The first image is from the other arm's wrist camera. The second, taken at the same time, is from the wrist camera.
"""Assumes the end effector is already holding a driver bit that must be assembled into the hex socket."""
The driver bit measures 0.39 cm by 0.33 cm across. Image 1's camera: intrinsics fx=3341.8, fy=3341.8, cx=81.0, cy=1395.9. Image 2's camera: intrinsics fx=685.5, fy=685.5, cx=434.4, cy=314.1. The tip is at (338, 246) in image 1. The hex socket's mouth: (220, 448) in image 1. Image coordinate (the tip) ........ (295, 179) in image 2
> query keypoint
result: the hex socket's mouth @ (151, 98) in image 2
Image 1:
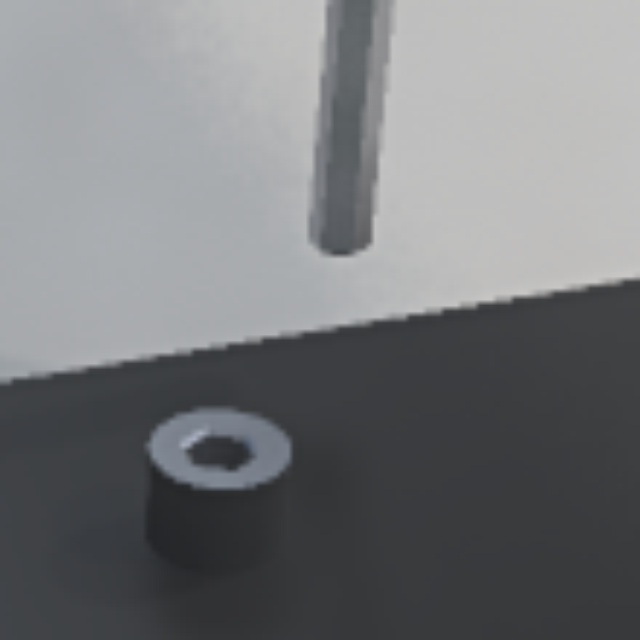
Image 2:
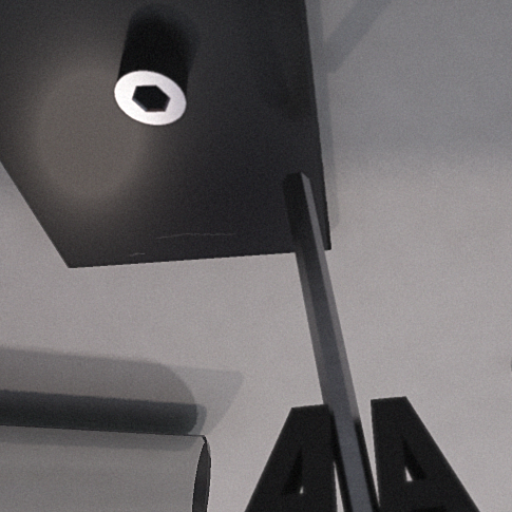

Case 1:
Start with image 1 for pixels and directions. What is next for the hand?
Swing the driver bit's back end 7.6° to the near side, pivoting on its tip. Move the driver bit 6.0 mm left and 20.2 mm to the near side. Then push it straight in.
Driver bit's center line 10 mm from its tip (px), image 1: (353, 78)
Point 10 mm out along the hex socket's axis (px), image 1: (230, 287)
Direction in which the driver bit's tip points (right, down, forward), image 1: [-0.04, 0.76, 0.65]
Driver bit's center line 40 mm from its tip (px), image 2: (348, 442)
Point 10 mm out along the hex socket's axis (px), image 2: (143, 155)
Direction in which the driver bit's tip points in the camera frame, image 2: [-0.25, -0.84, 0.48]
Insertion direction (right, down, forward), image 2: [-0.14, -0.83, 0.54]
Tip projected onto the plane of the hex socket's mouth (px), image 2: (294, 171)
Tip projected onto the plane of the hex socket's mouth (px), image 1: (336, 273)

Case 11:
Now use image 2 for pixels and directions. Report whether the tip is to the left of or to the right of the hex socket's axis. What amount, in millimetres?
Right, 18.6 mm

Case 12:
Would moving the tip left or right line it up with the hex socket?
Left
